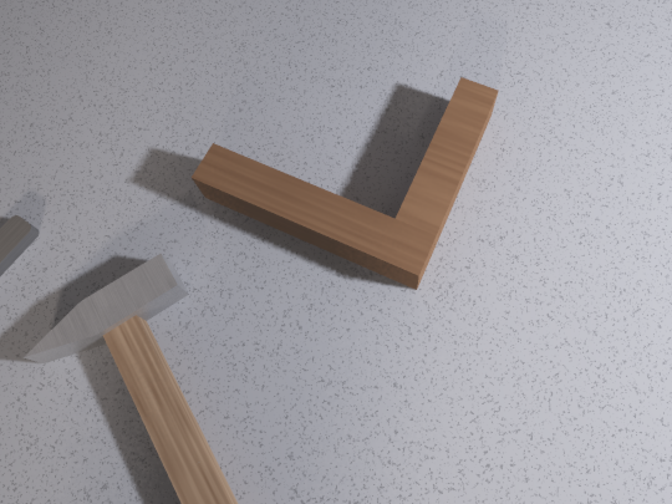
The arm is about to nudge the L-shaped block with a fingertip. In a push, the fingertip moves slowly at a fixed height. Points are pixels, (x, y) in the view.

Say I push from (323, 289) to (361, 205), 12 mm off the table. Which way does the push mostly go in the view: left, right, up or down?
up

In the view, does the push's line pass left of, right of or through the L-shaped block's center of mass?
Through it

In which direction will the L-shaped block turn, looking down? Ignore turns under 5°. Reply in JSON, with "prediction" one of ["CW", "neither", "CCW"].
{"prediction": "neither"}
